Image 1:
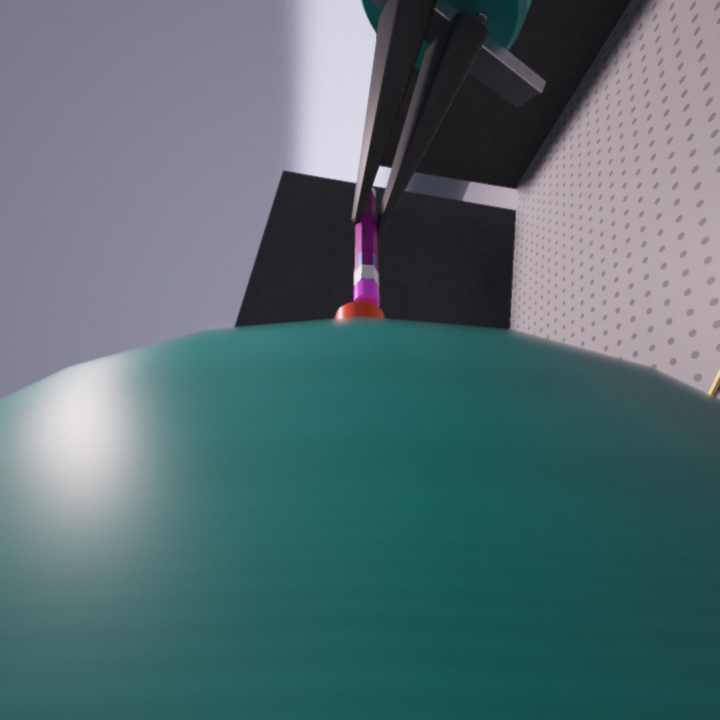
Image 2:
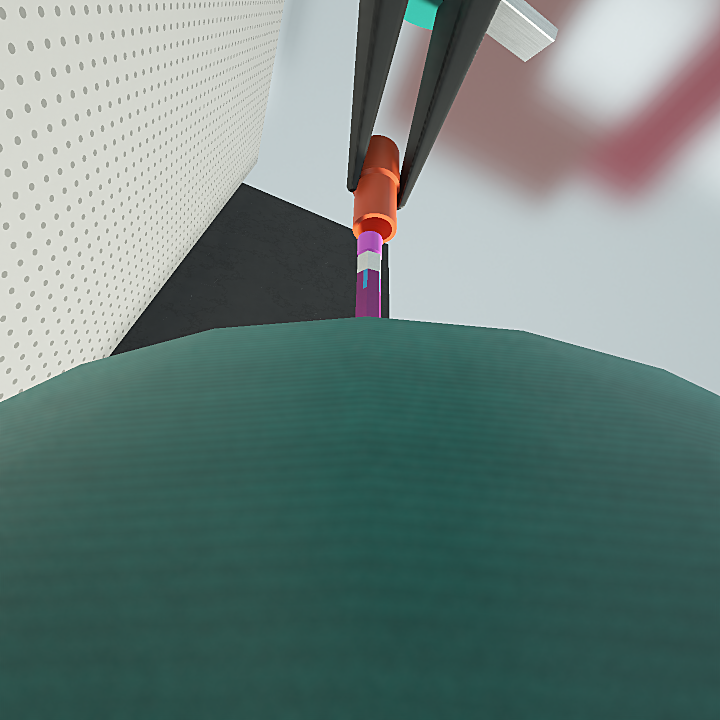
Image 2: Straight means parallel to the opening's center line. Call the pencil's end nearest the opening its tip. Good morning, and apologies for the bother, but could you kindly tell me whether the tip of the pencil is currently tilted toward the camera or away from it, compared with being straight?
Away
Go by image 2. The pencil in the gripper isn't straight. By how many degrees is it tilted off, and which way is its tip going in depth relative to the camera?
2°, tip away from the camera
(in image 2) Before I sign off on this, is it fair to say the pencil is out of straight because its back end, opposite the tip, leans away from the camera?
No
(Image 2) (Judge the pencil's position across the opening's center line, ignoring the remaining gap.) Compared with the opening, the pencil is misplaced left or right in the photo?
Left
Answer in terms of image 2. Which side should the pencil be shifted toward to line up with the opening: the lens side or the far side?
the far side
